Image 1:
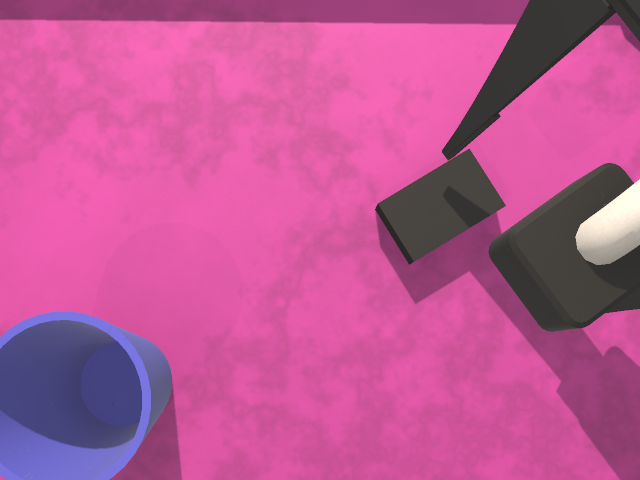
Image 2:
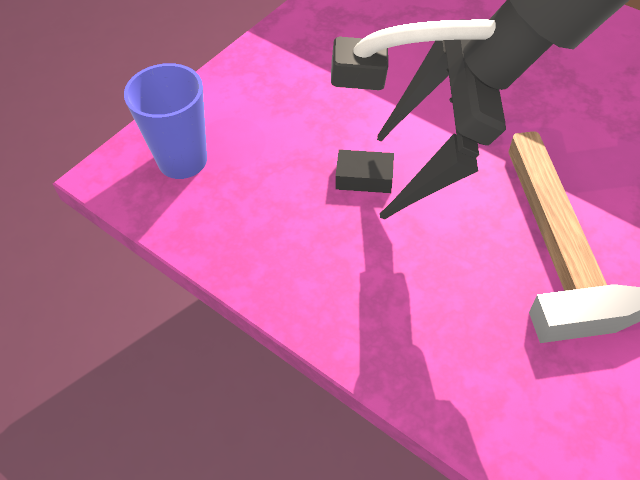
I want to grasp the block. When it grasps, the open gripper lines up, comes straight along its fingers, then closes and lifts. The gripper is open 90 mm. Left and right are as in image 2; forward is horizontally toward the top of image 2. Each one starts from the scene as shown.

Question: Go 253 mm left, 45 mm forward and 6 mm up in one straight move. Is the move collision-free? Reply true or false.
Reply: false

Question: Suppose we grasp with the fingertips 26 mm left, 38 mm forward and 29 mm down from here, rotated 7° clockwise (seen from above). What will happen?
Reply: It's held firmly, and lifts cleanly.

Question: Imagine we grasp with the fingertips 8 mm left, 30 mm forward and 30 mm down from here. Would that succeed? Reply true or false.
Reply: true
